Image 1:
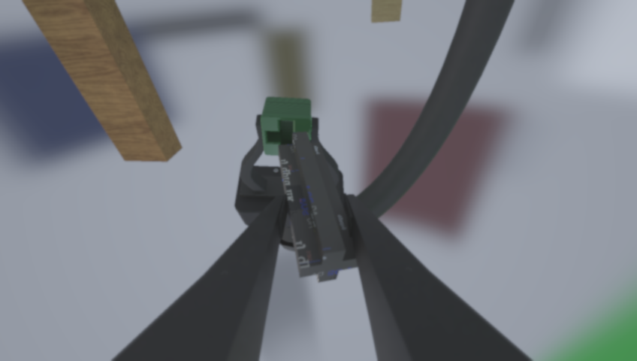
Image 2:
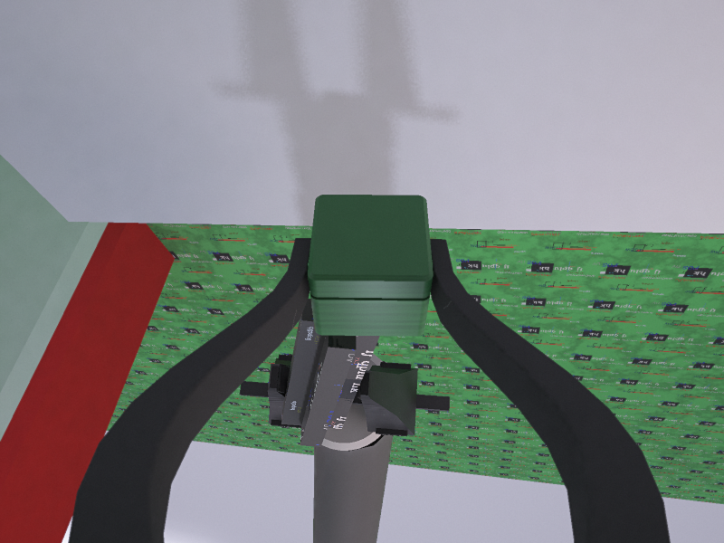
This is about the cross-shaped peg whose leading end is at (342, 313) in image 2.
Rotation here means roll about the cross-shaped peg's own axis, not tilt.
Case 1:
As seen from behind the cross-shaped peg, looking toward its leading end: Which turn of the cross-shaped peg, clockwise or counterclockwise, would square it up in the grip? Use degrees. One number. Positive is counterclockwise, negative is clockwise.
+5
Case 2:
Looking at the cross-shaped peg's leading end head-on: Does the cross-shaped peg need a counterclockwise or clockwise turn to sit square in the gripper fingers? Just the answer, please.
clockwise
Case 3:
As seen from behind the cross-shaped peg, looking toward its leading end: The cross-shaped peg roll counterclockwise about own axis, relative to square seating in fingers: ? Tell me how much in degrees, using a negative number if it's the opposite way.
-5
